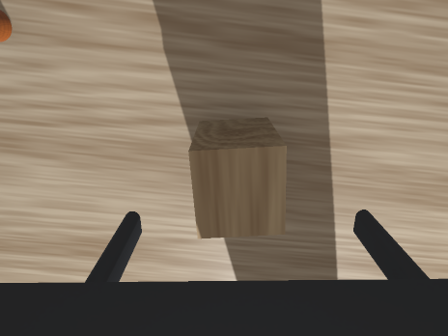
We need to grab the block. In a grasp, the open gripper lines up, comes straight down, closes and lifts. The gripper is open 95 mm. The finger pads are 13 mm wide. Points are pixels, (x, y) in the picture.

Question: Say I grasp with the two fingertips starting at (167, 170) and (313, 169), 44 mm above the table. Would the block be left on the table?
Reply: No
